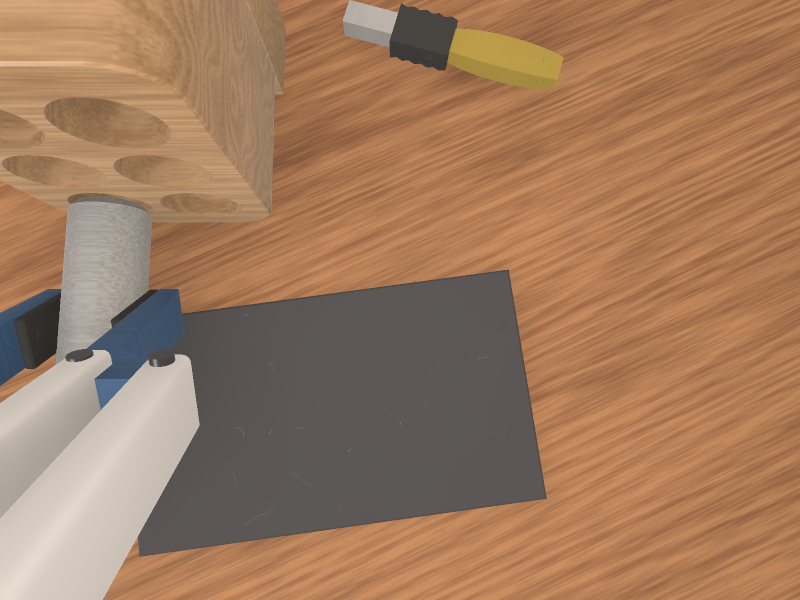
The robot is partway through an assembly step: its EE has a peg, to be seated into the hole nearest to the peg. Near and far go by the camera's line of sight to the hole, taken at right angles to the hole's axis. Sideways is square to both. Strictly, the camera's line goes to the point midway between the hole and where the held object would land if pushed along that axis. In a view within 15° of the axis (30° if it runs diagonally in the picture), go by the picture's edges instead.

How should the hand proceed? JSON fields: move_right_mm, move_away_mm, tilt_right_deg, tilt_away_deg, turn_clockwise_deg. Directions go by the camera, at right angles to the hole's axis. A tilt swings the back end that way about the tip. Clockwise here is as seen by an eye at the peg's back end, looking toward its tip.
{"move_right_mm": 0.0, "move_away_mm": 0.3, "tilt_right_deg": 0, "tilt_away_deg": 0, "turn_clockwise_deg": 0}
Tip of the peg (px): (111, 205)
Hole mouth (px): (112, 205)
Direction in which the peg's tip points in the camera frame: [0.00, -0.99, 0.13]
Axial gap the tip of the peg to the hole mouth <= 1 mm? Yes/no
Yes
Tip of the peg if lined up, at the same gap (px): (112, 206)
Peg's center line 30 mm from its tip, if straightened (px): (104, 318)
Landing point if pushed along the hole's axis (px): (111, 205)
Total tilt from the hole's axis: 0.0 degrees
